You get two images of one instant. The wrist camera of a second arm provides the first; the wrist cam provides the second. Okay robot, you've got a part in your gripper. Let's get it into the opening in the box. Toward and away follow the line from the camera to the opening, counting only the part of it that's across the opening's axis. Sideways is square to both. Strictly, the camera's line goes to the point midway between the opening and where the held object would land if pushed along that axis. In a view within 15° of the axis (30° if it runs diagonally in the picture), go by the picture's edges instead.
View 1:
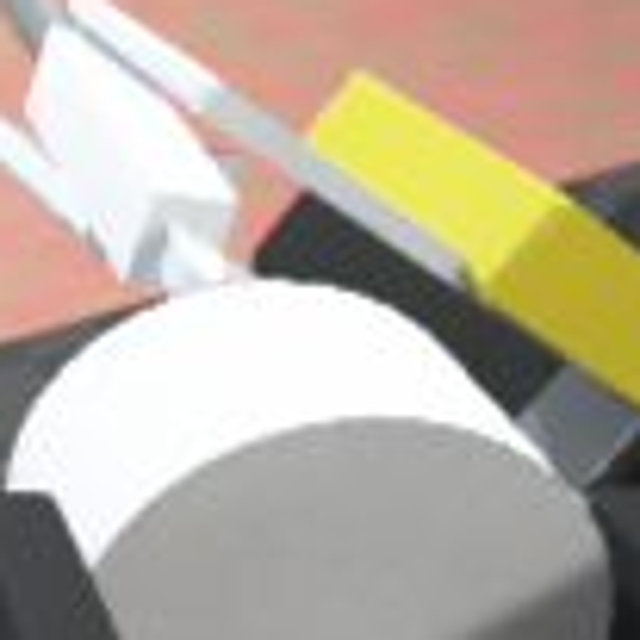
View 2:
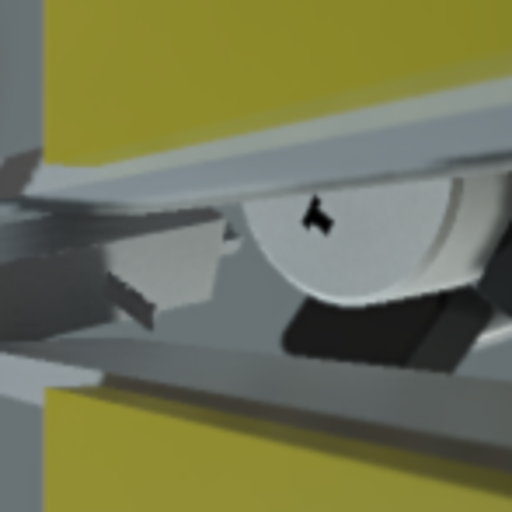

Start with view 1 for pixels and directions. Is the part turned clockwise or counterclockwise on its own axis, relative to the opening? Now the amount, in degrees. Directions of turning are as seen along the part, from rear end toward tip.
Can't tell exactly from this view: probably between 14.0° clockwise and 20.0° counterclockwise. A closer look or another angle would help.

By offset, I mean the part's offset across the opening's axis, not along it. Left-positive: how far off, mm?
-0.9 mm

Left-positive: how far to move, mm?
0.9 mm

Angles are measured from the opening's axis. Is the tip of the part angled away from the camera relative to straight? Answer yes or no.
yes

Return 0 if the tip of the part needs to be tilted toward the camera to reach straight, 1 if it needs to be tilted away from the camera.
0

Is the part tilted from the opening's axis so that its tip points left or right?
Left

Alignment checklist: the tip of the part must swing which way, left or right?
right

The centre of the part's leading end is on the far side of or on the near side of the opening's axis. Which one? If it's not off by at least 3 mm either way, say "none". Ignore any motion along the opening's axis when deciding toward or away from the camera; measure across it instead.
none

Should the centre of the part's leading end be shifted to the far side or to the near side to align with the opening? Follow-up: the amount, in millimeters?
0.7 mm to the near side
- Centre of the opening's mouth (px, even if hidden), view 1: (271, 392)
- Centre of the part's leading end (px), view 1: (205, 281)
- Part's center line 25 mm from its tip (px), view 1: (108, 131)
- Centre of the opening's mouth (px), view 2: (319, 218)
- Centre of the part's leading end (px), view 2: (233, 236)
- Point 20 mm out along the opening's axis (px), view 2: (197, 235)
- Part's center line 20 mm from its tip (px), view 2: (94, 266)
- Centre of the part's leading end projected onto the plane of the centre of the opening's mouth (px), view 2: (325, 223)
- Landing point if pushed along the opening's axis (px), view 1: (286, 393)
